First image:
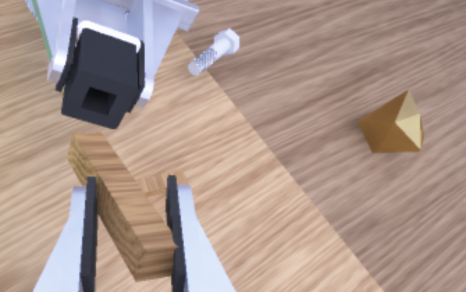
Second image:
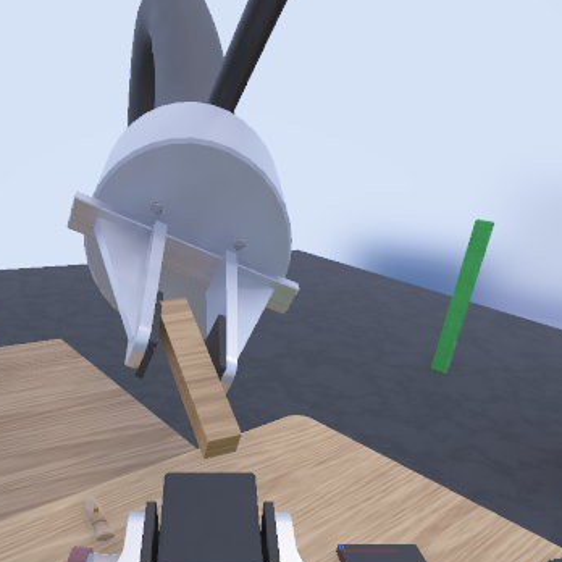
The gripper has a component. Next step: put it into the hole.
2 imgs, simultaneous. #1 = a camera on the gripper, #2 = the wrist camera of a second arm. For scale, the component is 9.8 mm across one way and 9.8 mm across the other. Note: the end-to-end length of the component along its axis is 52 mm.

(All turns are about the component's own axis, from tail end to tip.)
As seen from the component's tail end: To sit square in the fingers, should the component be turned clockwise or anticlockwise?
anticlockwise
